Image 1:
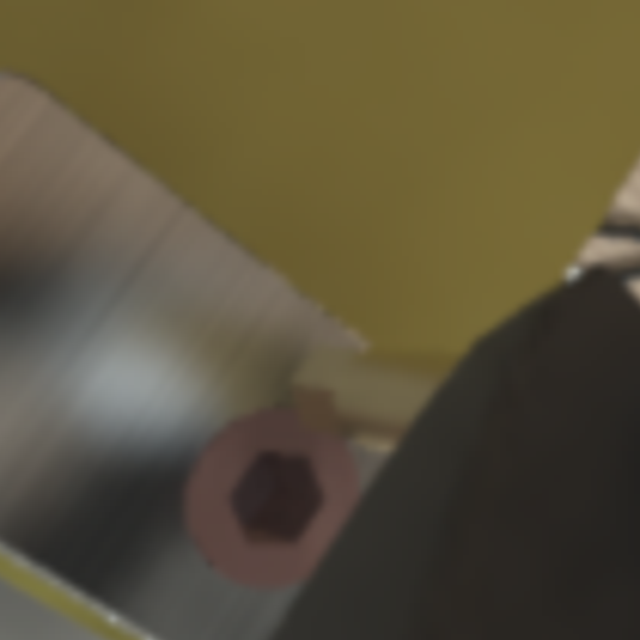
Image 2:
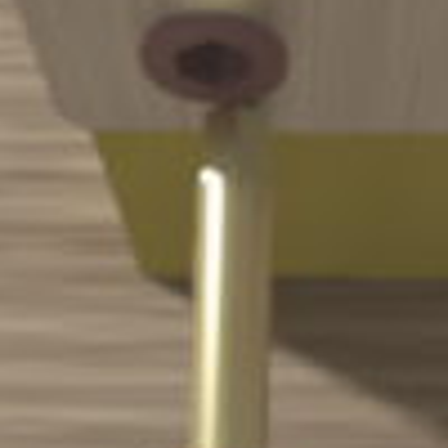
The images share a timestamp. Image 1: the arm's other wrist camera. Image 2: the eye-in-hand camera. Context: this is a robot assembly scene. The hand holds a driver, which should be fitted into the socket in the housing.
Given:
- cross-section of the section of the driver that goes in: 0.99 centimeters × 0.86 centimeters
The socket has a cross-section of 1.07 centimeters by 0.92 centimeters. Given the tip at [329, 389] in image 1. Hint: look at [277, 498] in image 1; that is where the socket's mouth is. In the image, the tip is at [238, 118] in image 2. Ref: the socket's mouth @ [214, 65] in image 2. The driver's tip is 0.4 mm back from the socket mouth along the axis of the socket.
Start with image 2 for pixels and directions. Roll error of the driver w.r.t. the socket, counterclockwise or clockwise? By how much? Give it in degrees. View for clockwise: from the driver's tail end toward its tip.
Clockwise, 4 degrees
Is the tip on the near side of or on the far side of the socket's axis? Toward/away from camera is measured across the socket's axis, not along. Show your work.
Image 2: tip at [238, 118], socket at [214, 65]
Image 1: tip at [329, 389], socket at [277, 498]
Let g be the gap along the axis, d the offset away from image 2's camera, and s the offset to the right in image 2
s ≈ 3.1 mm
In image 2 it looks 6.3 mm out along the axis: 0.86 g + 0.52 d - 0.01 s = 6.3
In image 1 it looks -11.9 mm across the axis (down is positive): -0.95 d - 0.32 s = -11.9
Solving: g = 0.4 mm, d = 11.5 mm
Final answer: Far side
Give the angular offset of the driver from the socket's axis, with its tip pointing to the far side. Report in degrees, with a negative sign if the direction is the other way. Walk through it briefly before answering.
Tip at [238, 118]
30 mm back along its center line: [231, 340]
If it were straight, that would be at [233, 337]
The difference has a component of 3.9 px to the far side
At about 2.72 px/mm, that's 3.9 / 2.72 = 1.4 mm
Its tail end leans asin(1.4 / 30) = 3° that way, so its tip points to the near side
Final answer: -3
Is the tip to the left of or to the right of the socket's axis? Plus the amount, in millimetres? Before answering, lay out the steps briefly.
Tip at [238, 118], socket at [214, 65]
Gap along the axis ≈ 0.4 mm
Pushed straight in, it lands at [238, 115]
Its miss has a component of 24.7 px right
Scale that way ≈ 7.94 px/mm
Offset = 24.7 / 7.94 = 3.1 mm
Final answer: Right, 3.1 mm
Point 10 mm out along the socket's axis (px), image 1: [322, 514]
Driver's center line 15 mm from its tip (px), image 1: [405, 400]
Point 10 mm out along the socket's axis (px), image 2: [212, 141]
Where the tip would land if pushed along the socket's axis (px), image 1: [327, 389]
